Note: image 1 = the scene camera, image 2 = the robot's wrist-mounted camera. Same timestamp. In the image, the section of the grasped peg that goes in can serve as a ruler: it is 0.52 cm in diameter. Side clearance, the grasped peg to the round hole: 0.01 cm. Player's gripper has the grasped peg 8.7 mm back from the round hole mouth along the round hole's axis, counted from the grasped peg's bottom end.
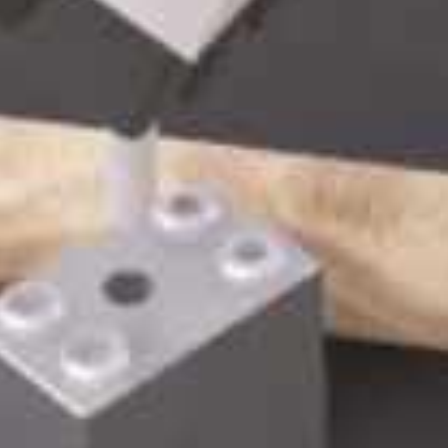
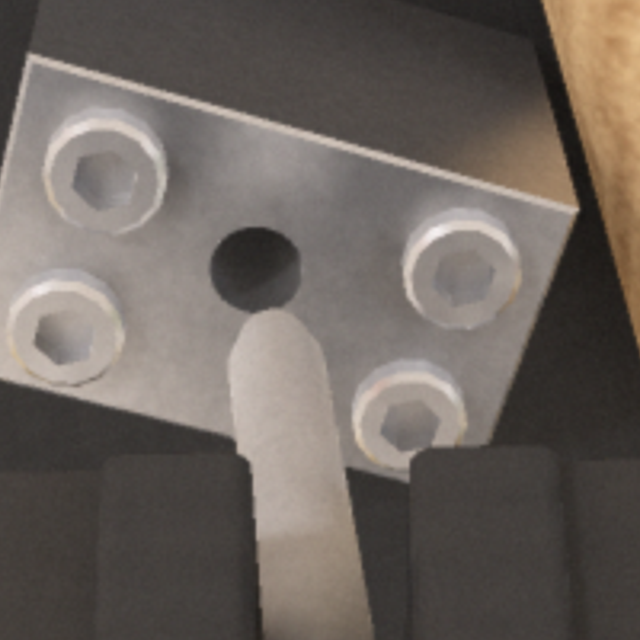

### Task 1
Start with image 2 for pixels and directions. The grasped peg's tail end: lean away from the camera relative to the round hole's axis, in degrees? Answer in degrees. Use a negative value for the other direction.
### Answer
+1
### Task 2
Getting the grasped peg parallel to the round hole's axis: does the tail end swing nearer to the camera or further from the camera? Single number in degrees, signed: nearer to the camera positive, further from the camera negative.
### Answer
+1
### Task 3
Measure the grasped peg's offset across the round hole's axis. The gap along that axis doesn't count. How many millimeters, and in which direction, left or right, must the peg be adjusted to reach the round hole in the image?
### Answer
0.9 mm, left
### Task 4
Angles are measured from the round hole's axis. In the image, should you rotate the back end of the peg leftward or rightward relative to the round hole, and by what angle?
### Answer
Leftward, 4°
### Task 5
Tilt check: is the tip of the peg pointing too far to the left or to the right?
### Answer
left
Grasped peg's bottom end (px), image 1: (129, 219)
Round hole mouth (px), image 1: (128, 288)
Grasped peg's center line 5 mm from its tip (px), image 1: (130, 181)
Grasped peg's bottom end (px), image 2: (272, 339)
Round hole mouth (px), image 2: (256, 270)
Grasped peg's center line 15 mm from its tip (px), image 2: (293, 482)
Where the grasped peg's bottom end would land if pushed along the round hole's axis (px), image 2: (272, 270)
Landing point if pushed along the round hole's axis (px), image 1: (133, 282)
